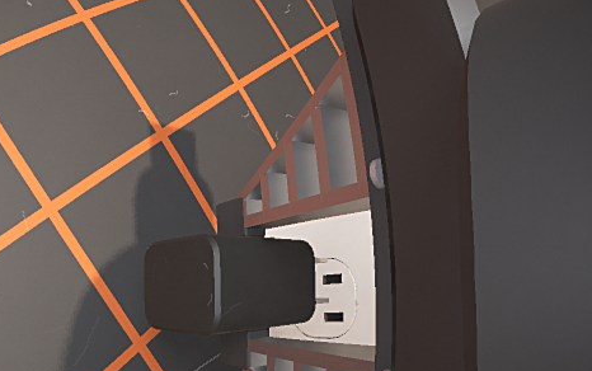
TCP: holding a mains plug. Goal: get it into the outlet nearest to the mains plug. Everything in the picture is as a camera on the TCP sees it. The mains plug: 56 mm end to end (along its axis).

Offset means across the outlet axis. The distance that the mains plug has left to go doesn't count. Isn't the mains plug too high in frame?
Yes

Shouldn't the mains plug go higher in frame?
No
